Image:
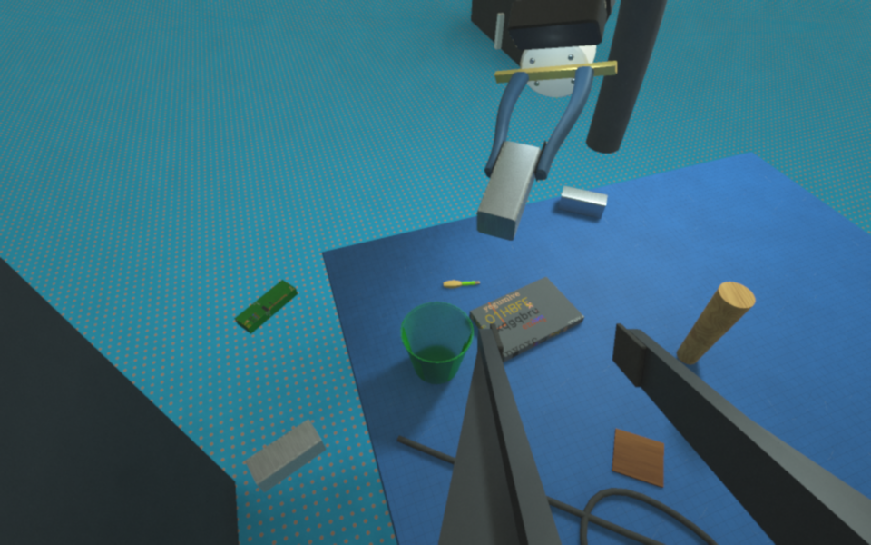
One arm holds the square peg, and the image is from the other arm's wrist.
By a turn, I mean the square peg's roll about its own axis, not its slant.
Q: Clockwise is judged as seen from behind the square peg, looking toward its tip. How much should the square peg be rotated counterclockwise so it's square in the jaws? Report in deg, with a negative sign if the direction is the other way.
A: -17

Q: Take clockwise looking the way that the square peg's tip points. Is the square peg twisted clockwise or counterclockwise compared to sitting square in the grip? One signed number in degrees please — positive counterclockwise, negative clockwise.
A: 17

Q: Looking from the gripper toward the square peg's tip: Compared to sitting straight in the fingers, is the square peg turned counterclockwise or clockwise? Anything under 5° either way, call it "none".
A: Counterclockwise
